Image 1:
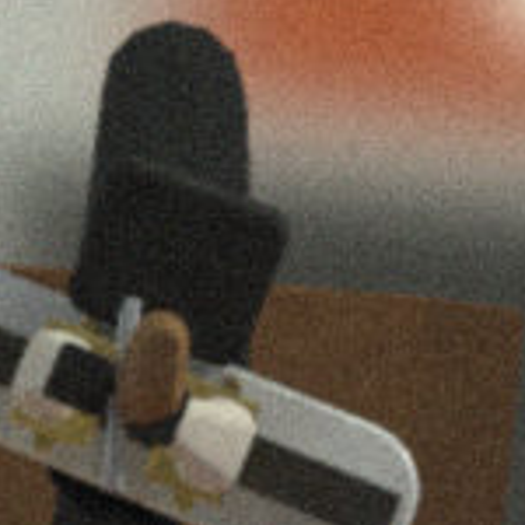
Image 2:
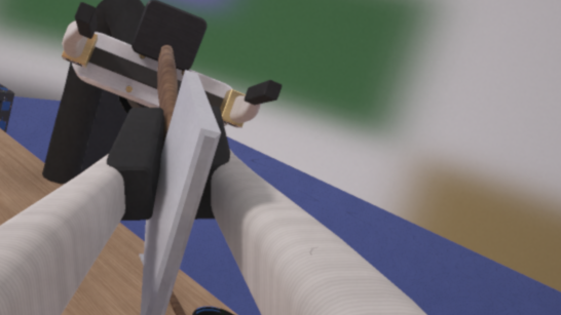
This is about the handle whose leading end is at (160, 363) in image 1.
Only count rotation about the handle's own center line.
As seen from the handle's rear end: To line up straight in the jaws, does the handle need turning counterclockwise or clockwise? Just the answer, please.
Counterclockwise

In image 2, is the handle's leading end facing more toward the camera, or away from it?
Away

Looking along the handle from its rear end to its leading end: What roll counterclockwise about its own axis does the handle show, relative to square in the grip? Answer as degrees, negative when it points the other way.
-16.8

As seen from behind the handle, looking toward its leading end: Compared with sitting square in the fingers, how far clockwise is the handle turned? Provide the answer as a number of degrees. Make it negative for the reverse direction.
16.8
